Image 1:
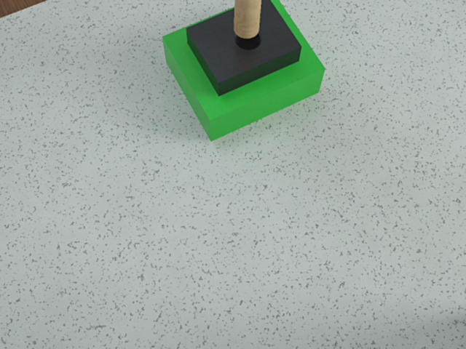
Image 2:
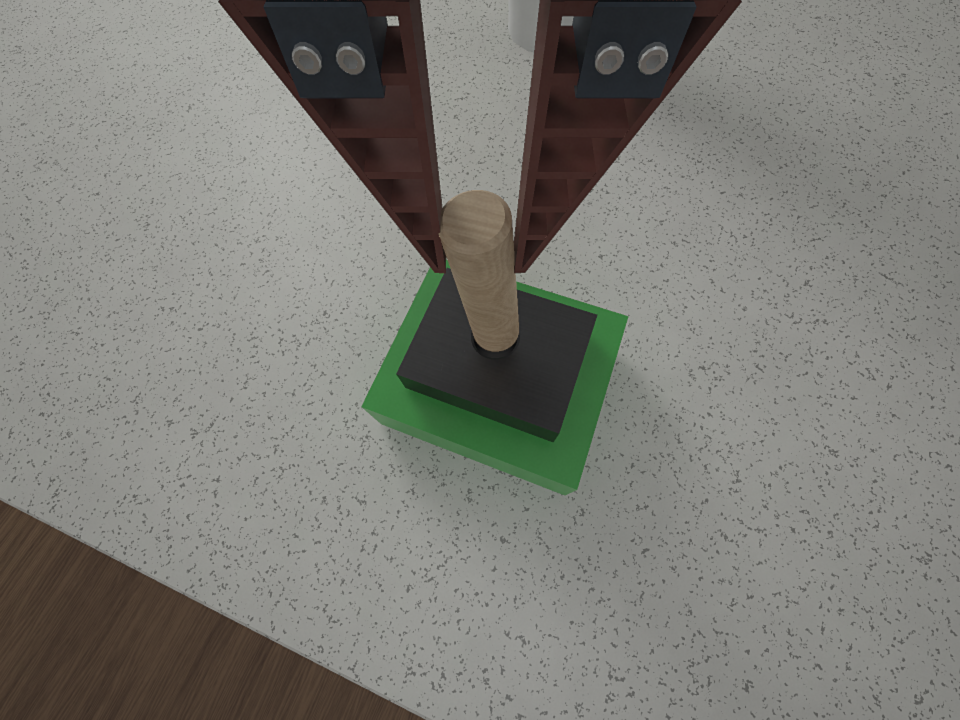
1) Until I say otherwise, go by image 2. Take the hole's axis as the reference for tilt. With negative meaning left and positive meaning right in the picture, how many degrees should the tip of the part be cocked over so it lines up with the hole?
-4°
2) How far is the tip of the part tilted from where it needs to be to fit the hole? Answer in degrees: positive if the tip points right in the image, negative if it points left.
+4°
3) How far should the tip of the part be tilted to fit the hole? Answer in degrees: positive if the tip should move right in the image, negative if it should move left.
-4°
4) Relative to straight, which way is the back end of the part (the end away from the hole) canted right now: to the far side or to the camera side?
Camera side
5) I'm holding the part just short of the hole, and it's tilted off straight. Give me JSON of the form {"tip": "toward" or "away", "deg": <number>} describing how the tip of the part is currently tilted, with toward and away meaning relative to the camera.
{"tip": "away", "deg": 3}
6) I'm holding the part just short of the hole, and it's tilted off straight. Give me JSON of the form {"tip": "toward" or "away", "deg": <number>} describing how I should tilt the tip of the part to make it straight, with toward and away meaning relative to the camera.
{"tip": "toward", "deg": 3}
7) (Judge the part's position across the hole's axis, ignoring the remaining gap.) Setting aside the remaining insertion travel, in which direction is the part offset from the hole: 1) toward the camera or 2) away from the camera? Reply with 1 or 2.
1
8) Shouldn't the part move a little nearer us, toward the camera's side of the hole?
No
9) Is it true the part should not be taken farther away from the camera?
No
